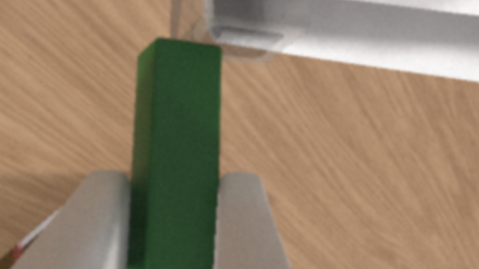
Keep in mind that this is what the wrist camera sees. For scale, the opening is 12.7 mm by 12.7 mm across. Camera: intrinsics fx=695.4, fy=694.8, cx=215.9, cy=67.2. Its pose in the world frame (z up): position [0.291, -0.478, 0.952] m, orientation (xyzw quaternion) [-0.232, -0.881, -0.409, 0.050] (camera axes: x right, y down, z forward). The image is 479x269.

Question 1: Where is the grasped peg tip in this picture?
[178, 50]
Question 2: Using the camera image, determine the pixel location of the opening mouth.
[236, 43]
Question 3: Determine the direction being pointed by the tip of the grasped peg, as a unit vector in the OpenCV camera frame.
[0.02, -0.96, 0.28]
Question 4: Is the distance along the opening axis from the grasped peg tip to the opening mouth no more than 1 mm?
yes
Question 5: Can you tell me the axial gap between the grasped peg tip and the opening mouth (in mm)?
0.4 mm
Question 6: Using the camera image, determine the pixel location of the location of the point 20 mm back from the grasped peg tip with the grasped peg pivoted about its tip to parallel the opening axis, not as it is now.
[176, 167]
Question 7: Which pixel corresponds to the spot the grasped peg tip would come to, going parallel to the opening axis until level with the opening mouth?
[179, 48]
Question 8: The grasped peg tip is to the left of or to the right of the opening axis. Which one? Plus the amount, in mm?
left, 9.7 mm
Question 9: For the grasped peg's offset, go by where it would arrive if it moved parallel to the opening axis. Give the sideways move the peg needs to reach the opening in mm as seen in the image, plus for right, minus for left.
+9.7 mm
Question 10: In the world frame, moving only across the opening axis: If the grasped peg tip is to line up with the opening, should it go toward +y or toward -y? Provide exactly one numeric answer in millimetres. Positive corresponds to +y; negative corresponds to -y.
1.4
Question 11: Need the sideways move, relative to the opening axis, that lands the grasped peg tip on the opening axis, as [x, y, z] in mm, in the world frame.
[-9.2, 1.4, 3.7]
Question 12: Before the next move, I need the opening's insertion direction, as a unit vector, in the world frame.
[-0.40, -0.29, -0.87]
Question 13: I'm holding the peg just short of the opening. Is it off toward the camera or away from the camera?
It's off away from the camera.
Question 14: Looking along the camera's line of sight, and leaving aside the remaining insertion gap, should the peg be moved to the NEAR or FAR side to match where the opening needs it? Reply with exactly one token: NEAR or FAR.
NEAR
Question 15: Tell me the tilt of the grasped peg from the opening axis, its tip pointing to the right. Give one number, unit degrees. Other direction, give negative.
1
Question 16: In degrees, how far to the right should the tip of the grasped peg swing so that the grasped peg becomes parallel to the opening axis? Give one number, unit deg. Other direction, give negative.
-1
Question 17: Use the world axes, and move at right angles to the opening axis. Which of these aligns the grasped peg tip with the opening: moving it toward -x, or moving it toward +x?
-x
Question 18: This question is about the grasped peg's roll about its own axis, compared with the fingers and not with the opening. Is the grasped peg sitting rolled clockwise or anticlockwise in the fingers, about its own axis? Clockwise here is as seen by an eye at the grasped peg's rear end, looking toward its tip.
clockwise
